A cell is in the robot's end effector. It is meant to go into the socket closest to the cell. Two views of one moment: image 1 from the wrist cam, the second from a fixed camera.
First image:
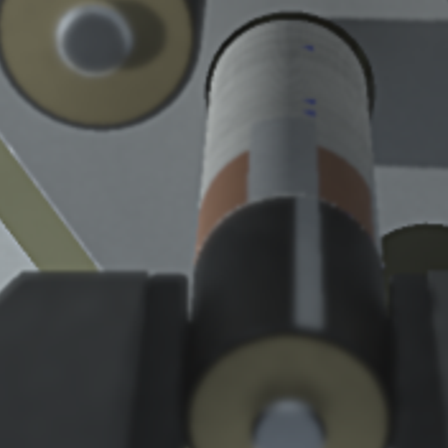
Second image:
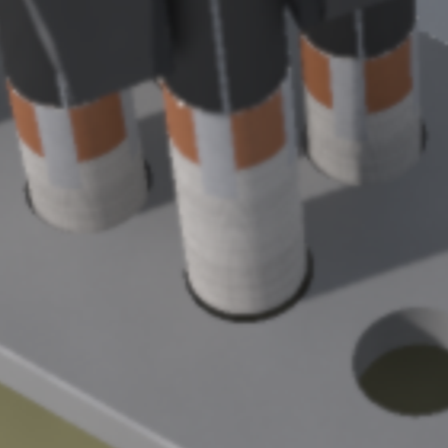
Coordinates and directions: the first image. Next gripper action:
It's lined up and straight, so push it straight in.
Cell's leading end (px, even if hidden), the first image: (288, 92)
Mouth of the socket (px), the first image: (290, 93)
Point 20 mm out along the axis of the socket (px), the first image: (290, 214)
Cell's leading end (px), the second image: (247, 268)
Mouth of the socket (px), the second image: (249, 270)
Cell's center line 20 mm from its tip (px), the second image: (232, 129)
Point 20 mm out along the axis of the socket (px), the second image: (233, 130)
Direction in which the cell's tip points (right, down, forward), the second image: [-0.03, 0.63, 0.78]
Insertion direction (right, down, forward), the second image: [-0.02, 0.64, 0.77]
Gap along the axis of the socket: 0 mm
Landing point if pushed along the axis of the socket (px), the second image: (247, 269)
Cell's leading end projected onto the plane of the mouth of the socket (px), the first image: (288, 91)

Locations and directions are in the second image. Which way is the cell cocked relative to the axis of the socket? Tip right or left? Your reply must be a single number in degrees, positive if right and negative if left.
0
